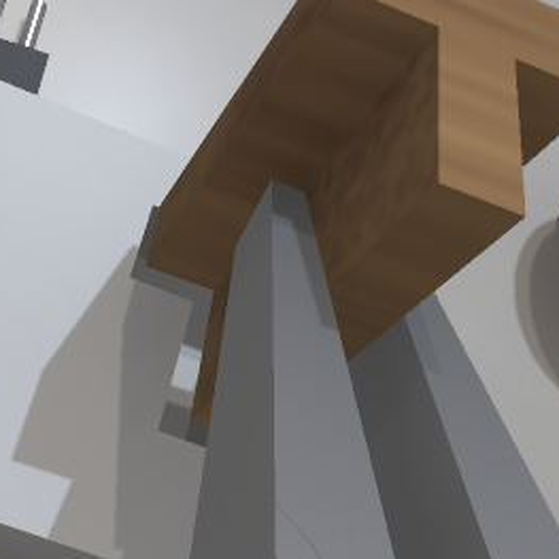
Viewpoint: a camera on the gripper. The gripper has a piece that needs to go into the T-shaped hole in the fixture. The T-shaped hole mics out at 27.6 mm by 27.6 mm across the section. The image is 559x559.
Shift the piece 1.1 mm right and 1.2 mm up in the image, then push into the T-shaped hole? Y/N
No. Swing the piece's rear end 2 degrees left and 10 degrees down in the image, pivoting on its tip. Then make that move, and slide it straight in.

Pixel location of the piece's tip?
(236,327)

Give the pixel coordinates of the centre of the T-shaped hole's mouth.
(219,335)

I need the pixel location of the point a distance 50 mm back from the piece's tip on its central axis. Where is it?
(454,99)

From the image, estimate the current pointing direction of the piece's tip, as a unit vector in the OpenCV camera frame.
[-0.36, 0.61, 0.70]

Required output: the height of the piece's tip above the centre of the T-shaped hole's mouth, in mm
9.5 mm

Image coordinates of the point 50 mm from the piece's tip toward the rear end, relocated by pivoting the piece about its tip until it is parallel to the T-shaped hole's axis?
(451,188)

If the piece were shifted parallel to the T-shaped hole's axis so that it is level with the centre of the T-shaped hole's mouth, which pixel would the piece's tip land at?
(211,344)

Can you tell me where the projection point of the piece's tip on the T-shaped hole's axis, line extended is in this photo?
(244,318)

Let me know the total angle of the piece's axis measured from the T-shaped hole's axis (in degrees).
10 degrees
